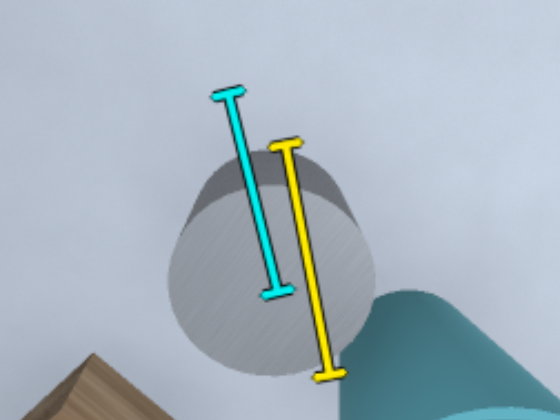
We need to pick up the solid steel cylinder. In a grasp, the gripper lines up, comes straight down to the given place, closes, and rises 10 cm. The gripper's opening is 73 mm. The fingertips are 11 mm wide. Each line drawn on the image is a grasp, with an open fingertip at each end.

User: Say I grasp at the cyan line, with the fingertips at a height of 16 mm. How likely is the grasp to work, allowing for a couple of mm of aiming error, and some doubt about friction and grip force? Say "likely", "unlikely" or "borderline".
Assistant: unlikely
